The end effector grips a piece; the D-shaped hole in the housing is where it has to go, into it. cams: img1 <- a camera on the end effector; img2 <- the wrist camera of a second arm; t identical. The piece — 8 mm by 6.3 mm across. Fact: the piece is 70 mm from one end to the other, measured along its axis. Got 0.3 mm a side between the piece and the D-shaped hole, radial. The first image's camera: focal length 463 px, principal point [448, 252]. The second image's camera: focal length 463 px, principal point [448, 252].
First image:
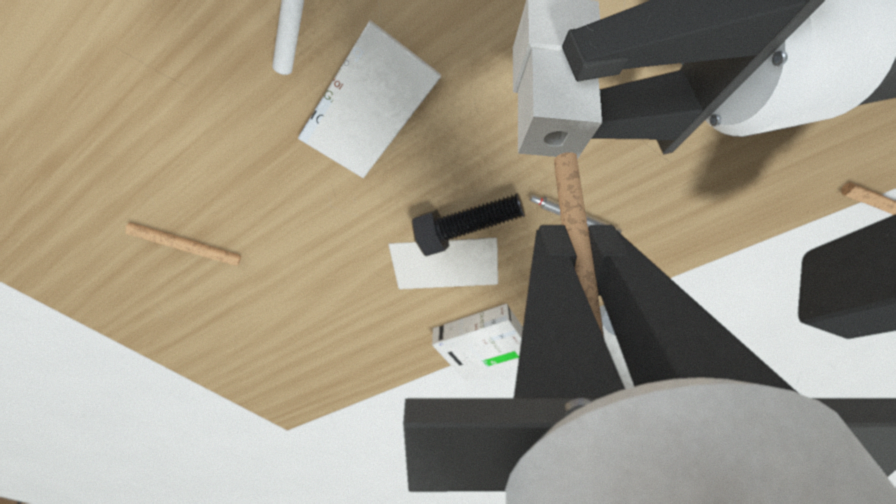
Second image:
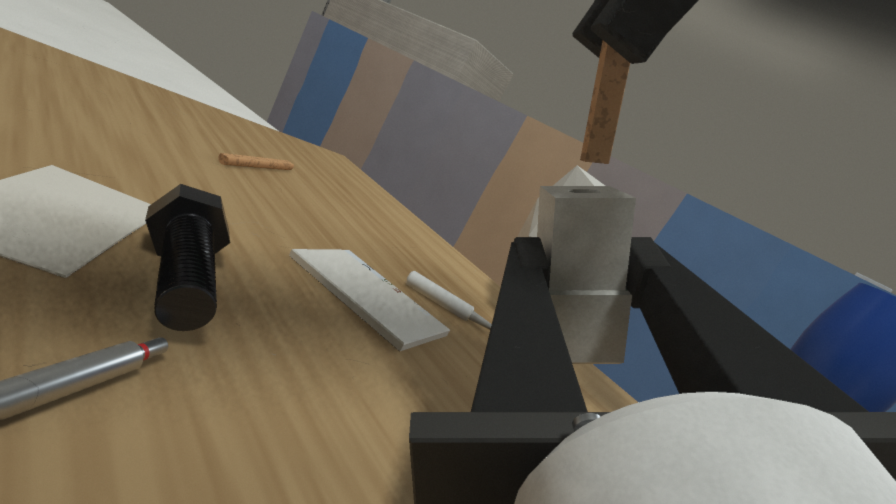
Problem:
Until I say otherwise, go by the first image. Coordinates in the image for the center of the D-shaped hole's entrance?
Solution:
[557, 139]
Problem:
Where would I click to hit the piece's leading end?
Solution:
[566, 159]
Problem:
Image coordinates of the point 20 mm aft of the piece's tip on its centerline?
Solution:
[573, 213]
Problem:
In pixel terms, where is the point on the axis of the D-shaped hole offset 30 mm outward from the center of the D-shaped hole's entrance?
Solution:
[560, 220]
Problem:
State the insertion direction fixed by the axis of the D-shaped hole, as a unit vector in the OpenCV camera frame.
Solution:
[0.05, -0.94, 0.34]
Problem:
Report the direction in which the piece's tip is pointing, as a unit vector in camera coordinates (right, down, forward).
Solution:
[-0.01, -0.90, 0.43]
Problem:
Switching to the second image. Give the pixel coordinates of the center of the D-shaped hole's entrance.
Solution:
[584, 191]
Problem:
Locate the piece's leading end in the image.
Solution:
[594, 161]
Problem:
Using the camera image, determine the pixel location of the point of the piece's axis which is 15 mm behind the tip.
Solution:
[605, 106]
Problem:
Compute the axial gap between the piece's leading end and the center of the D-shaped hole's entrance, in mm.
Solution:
8.7
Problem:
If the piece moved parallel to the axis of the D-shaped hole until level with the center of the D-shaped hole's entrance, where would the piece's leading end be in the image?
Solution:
[591, 192]
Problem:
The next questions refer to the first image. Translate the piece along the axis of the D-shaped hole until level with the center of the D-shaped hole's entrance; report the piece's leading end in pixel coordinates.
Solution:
[565, 137]
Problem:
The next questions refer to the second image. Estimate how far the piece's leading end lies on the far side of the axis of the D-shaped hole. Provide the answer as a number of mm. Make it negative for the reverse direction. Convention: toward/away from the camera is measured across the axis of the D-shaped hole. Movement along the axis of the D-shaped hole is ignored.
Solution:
-1.7
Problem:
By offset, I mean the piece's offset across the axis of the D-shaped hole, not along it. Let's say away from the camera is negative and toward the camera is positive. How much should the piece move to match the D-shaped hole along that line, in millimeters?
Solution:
-1.7 mm
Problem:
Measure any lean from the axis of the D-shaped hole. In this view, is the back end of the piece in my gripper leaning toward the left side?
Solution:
No
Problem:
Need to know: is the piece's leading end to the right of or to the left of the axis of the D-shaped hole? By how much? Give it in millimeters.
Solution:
2.1 mm right
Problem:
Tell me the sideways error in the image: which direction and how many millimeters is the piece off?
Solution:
Right, 2.1 mm
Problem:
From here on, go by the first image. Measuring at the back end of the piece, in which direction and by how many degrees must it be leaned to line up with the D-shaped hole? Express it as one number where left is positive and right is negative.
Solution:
+4°
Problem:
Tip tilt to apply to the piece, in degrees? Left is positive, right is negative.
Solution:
-4°
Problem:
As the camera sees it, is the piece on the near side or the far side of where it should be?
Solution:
the near side
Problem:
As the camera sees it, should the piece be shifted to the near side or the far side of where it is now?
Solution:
the far side
